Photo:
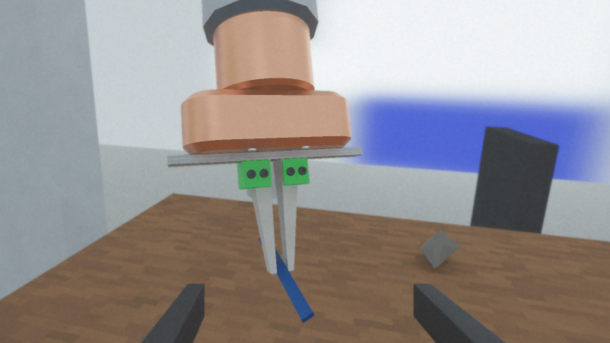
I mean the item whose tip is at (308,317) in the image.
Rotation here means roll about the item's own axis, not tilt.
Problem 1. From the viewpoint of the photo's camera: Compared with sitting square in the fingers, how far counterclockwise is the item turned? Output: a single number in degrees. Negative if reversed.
27
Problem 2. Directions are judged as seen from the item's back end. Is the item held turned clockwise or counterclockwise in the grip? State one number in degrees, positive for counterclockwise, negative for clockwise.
-27
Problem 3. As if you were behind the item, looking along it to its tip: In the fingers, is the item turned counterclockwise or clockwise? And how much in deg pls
Clockwise, 27 degrees
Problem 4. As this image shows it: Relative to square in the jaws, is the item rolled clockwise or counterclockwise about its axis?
Counterclockwise
